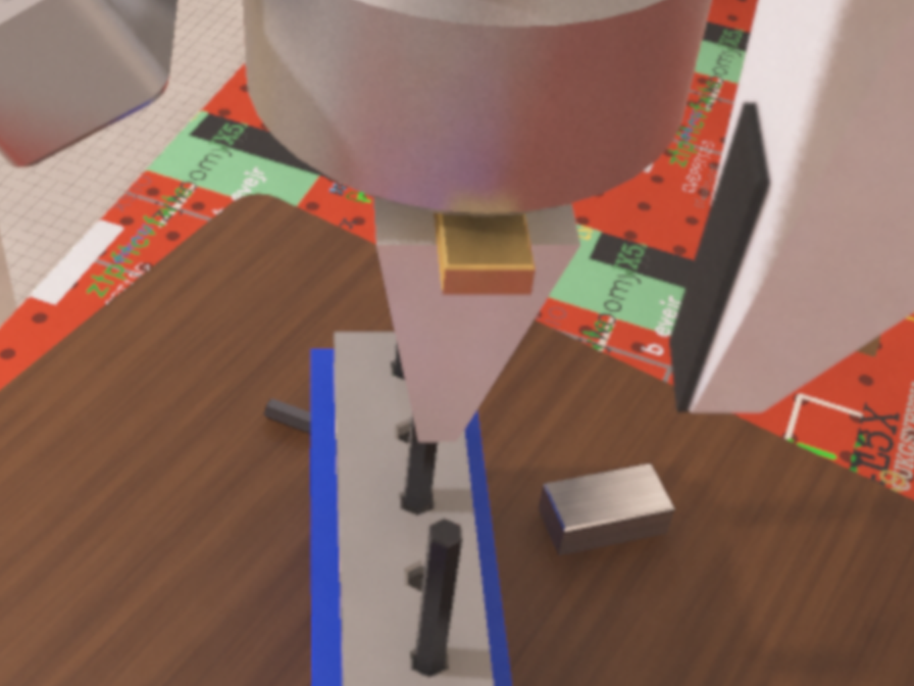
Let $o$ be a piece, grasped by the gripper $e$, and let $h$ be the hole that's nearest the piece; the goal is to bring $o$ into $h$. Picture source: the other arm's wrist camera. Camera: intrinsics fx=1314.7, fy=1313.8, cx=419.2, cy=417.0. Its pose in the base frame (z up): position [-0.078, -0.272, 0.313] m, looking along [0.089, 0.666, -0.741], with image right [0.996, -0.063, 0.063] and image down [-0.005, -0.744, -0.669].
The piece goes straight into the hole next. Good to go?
Yes. It's lined up and straight, so guide it straight in.
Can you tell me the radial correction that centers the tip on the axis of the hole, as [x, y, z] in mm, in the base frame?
[0.0, -0.2, 0.0]
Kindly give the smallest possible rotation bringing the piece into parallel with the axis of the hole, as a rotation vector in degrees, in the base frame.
[0, 0, 0]
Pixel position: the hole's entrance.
(416, 500)
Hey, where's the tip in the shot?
(417, 499)
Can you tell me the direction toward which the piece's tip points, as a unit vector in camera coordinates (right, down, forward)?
[-0.07, 0.67, 0.74]
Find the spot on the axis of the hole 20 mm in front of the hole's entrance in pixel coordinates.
(422, 445)
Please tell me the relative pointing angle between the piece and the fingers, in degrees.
1°
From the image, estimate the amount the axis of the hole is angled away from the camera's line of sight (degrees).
39°
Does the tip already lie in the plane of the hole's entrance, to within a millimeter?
yes
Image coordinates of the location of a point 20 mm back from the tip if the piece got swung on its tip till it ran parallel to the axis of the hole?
(422, 443)
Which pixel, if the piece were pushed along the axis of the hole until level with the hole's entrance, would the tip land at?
(417, 500)
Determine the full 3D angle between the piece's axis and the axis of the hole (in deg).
0°
